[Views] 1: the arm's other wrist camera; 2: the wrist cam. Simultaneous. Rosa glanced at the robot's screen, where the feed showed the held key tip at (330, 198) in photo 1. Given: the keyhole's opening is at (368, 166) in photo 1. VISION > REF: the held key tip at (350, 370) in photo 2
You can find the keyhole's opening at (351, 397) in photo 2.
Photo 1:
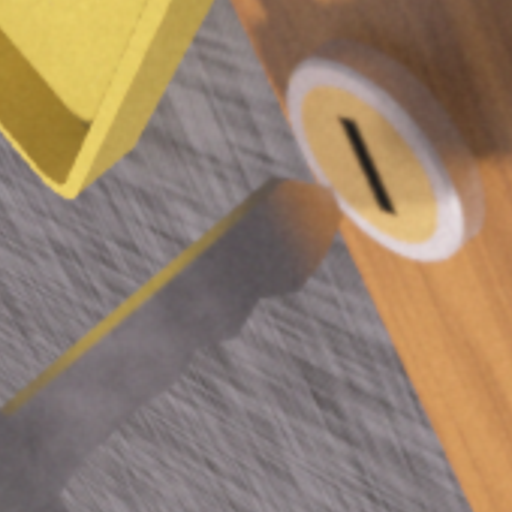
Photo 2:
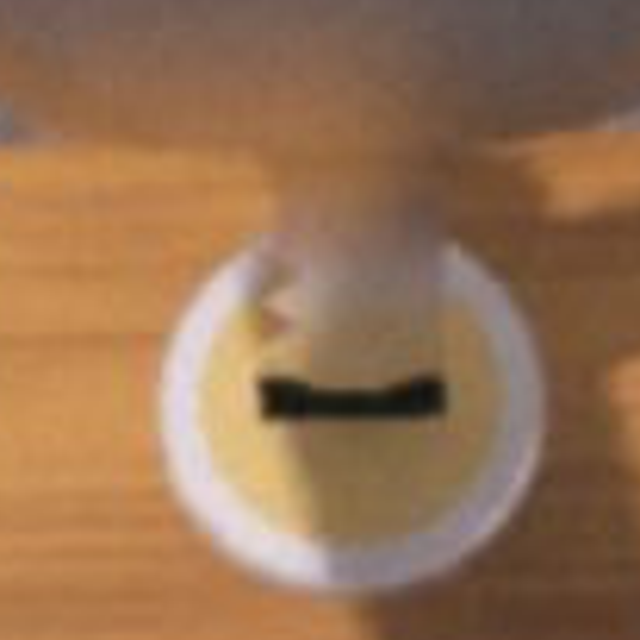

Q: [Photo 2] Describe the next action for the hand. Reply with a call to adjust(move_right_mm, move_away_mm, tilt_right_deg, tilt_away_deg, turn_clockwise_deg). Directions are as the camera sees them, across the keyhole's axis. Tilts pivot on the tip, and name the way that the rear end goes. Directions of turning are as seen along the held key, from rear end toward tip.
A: adjust(0.0, 0.0, 0, 0, 0)
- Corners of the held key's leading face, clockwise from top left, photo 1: (316, 183), (331, 187), (344, 214), (329, 210)
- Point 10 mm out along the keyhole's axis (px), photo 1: (271, 249)
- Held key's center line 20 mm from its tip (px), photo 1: (134, 367)
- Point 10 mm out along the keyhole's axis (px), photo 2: (346, 327)
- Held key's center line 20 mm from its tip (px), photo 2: (340, 214)
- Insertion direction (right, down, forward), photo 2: [-0.02, 0.36, 0.93]
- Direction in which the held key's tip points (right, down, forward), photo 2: [-0.02, 0.36, 0.93]
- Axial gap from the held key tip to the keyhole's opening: 4 mm
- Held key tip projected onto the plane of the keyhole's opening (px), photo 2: (351, 397)
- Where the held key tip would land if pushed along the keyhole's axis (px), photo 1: (368, 166)
